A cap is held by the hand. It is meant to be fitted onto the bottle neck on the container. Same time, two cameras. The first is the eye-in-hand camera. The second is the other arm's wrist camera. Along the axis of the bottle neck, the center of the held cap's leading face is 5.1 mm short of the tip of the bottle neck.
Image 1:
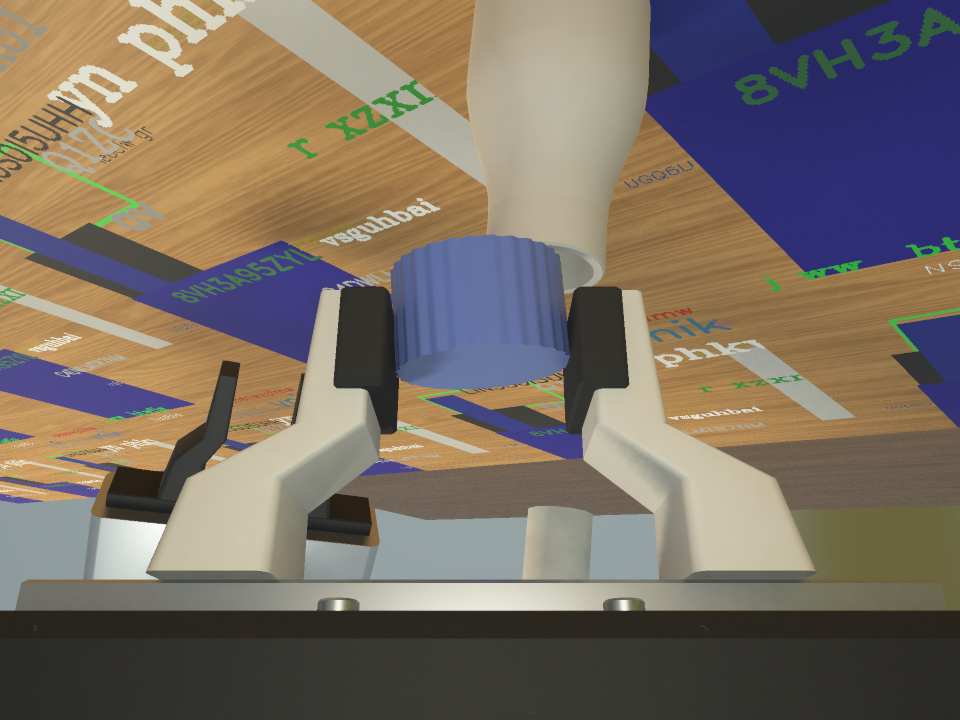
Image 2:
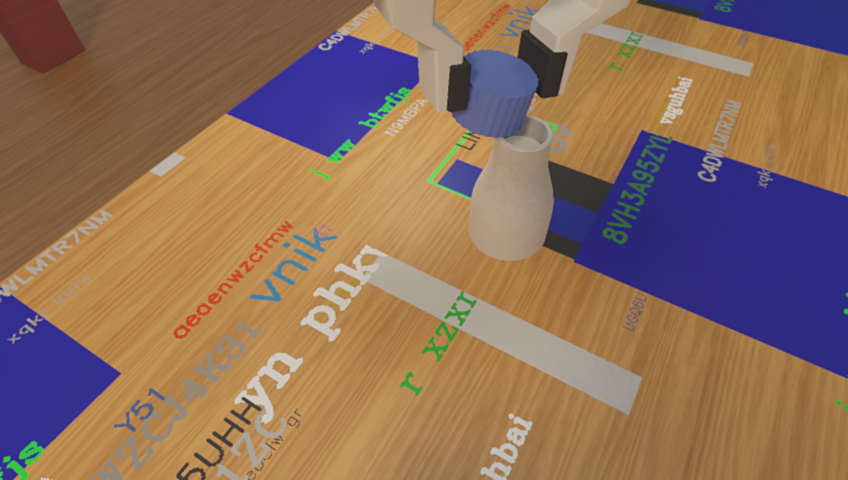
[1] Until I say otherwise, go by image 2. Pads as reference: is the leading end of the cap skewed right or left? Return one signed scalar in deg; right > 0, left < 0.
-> -4
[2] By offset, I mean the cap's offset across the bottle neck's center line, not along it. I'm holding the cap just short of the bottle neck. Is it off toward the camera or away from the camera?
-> It's off away from the camera.
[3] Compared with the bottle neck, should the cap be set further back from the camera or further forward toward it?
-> Further forward
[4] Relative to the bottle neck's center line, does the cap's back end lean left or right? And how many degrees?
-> 10 degrees right
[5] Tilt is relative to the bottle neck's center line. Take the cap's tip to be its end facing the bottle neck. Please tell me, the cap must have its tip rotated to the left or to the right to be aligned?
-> To the right.
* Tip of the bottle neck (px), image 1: (543, 271)
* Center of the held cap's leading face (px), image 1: (475, 269)
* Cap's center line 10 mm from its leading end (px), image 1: (480, 326)
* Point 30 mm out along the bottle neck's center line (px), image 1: (532, 433)
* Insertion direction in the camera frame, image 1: [0.09, -0.95, 0.31]
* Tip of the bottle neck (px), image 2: (524, 131)
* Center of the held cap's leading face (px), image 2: (486, 112)
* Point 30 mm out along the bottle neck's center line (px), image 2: (536, 59)
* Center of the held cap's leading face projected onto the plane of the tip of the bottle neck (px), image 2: (485, 123)
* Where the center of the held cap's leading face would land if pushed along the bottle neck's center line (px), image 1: (478, 242)
